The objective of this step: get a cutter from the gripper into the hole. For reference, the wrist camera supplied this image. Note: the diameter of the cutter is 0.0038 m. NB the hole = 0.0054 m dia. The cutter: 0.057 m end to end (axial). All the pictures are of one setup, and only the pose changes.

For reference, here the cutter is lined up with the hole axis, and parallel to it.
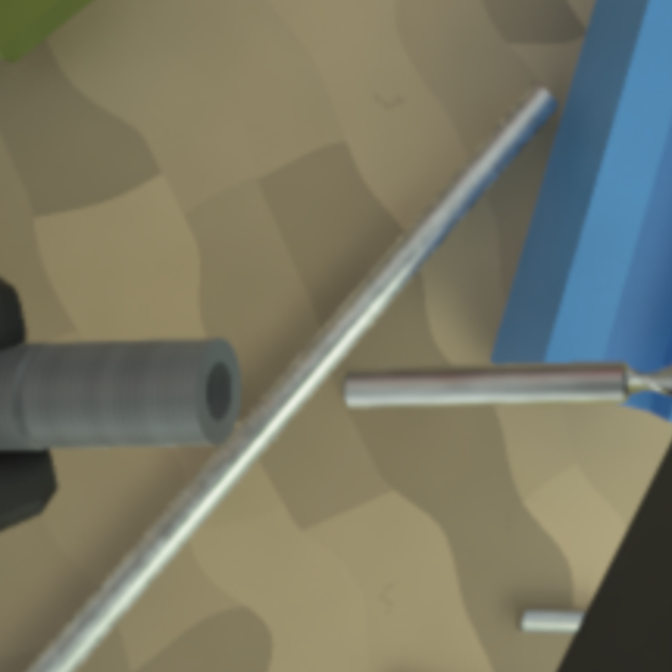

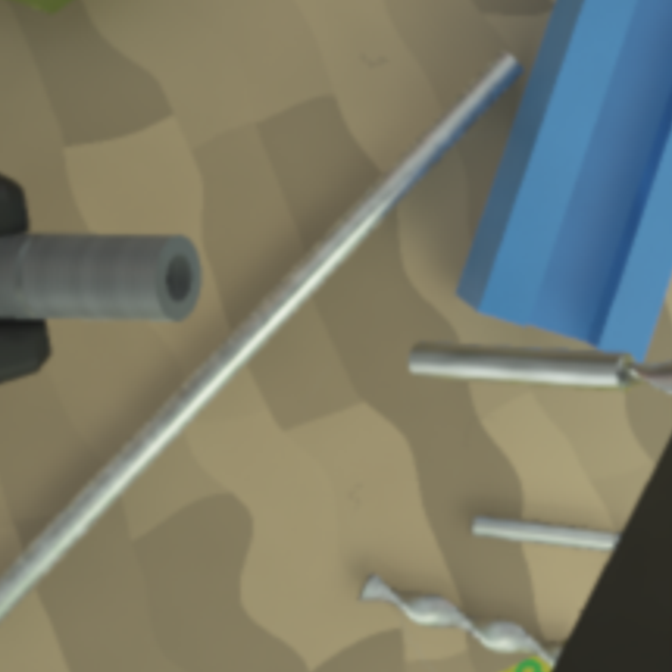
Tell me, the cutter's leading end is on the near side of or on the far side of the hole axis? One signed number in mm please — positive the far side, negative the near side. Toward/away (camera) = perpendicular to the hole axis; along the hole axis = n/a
-3.9
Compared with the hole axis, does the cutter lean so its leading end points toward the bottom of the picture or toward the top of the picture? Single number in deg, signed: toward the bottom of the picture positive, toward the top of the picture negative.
-1
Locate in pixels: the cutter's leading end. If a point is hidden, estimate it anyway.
(417, 359)
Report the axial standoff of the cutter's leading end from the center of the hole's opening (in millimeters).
28.8
